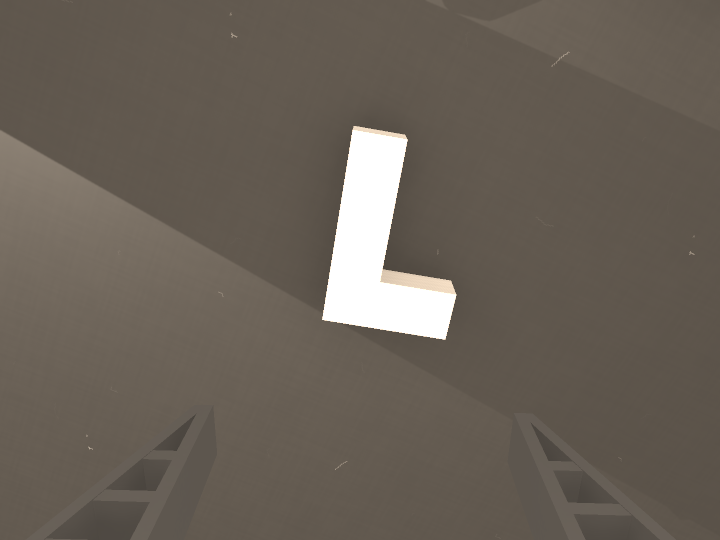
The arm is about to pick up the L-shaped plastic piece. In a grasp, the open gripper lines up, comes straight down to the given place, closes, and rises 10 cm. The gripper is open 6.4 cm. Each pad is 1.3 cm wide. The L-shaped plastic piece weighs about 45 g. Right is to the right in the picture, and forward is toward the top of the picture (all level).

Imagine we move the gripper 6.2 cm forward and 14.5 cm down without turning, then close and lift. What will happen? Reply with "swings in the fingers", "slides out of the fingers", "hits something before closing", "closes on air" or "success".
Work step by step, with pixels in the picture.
Open fingertips: [291, 99] and [442, 102]
Their height above the table: 0.6 cm
Way in: clear.
Between the pads: nothing. They close 0.5 cm to the side of it.
Answer: closes on air

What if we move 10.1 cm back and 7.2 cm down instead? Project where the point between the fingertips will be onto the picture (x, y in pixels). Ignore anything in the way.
[364, 538]

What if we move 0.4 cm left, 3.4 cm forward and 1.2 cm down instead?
[344, 268]
